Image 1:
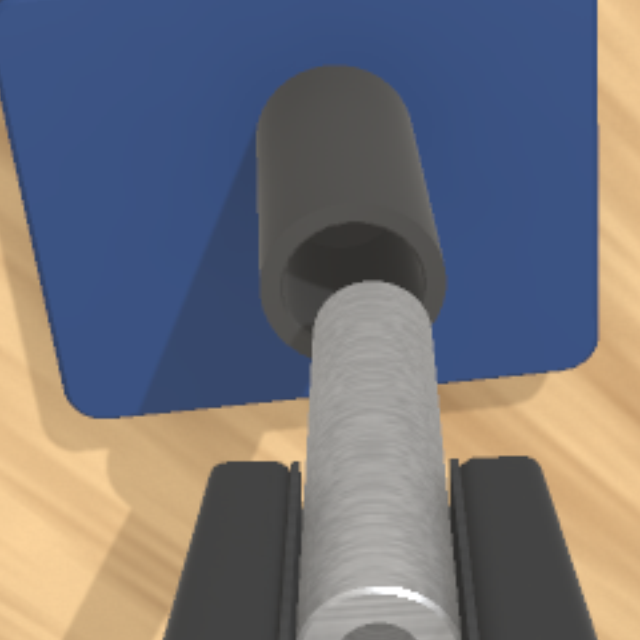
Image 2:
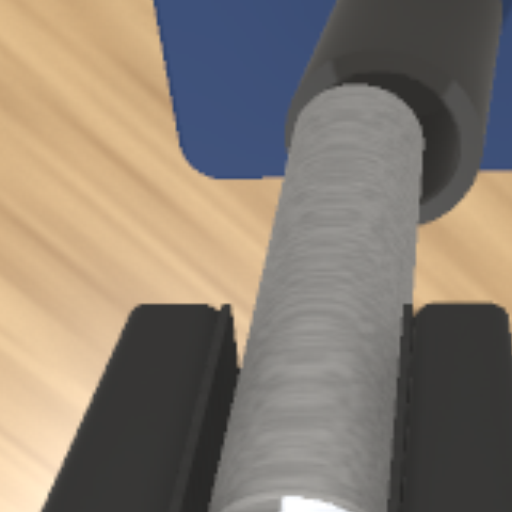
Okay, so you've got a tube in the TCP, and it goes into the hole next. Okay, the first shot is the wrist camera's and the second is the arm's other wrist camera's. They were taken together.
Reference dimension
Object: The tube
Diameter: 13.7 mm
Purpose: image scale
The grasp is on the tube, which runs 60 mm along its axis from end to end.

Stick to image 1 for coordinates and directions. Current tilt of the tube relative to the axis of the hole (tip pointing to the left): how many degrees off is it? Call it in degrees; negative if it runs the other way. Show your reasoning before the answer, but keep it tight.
Tip at [372, 335]
50 mm back along its center line: [377, 589]
If it were straight, that would be at [413, 626]
The difference has a component of 30.3 px to the left
At about 11.4 px/mm, that's 30.3 / 11.4 = 2.7 mm
Its rear end leans asin(2.7 / 50) = 3° that way, so its tip points to the right
=> -3
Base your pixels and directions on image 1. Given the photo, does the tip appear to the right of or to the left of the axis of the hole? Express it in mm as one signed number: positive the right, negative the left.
1.5
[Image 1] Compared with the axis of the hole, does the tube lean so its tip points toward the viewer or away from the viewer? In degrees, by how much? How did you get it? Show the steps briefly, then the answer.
Tip at [372, 335]
50 mm back along its center line: [377, 589]
If it were straight, that would be at [413, 626]
The difference has a component of 39.3 px toward the viewer
At about 8.72 px/mm, that's 39.3 / 8.72 = 4.5 mm
Its rear end leans asin(4.5 / 50) = 5° that way, so its tip points away from the viewer
=> Away, 5°
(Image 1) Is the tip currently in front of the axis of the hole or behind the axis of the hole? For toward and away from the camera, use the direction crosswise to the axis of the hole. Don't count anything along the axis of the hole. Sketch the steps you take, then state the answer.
Image 1: tip at [372, 335], hole at [353, 287]
Image 2: tip at [358, 142], hole at [383, 142]
Let g be the gap along the axis, d the offset away from image 1's camera, and s the offset to the right in image 1
s ≈ 1.5 mm
In image 1 it looks 5.8 mm out along the axis: 0.49 g + 0.87 d - 0.01 s = 5.8
In image 2 it looks 0.7 mm out along the axis: 0.44 g - 0.83 d + 0.34 s = 0.7
Solving: g = 6.3 mm, d = 3.1 mm
=> Behind
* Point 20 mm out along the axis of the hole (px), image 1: [364, 378]
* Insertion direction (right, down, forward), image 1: [-0.06, -0.52, 0.85]
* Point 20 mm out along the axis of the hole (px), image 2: [358, 229]
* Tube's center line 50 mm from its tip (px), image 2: [310, 469]
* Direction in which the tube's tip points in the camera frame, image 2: [0.00, -0.55, 0.84]
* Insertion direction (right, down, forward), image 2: [0.06, -0.47, 0.88]
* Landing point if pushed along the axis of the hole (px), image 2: [366, 117]
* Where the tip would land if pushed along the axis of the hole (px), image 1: [368, 308]
